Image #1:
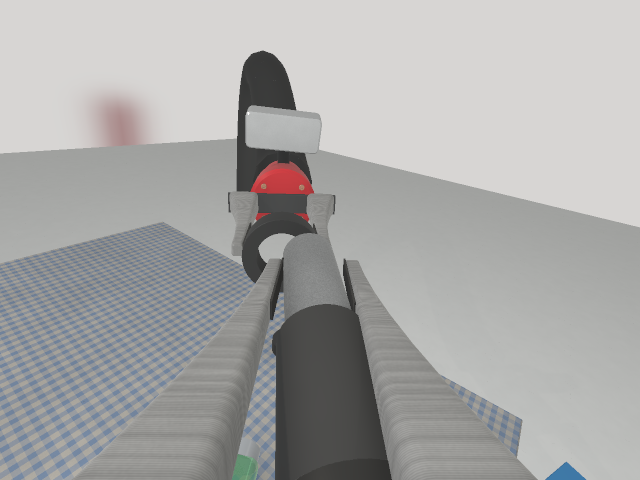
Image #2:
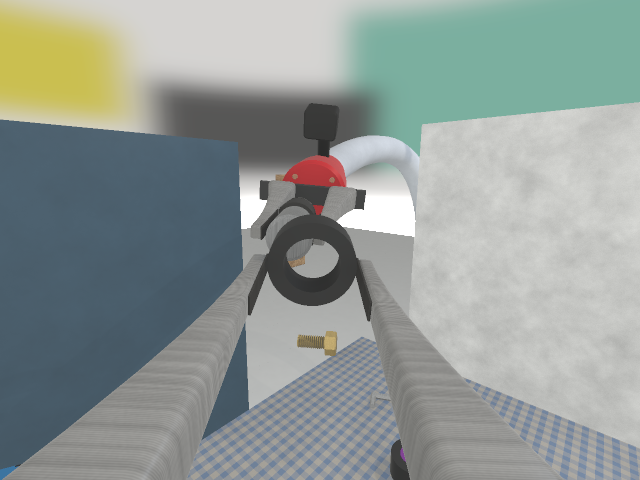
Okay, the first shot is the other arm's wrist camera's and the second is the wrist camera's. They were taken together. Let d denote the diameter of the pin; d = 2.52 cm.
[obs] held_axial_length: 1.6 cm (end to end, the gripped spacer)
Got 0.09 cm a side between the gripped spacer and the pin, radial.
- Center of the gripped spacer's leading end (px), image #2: (312, 253)
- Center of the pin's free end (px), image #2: (288, 238)
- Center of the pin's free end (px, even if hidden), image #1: (307, 253)
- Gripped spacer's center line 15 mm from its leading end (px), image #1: (282, 247)
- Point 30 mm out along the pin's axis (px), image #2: (284, 251)
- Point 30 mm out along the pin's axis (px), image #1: (303, 228)
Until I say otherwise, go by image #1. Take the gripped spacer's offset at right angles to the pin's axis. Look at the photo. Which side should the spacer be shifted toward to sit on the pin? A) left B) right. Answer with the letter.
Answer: B
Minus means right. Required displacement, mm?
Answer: -13 mm
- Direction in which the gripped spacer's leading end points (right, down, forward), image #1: [0.11, 0.33, -0.94]
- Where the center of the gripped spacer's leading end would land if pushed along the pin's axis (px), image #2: (312, 251)
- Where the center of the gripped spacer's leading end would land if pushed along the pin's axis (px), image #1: (282, 264)
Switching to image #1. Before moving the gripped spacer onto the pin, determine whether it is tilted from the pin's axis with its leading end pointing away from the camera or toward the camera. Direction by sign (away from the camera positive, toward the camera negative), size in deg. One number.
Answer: -7.6
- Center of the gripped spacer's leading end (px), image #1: (282, 257)
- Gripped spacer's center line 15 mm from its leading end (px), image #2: (312, 265)
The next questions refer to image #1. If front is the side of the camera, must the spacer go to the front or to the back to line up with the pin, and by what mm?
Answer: To the front, 5 mm.
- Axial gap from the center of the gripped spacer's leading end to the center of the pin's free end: 7 mm
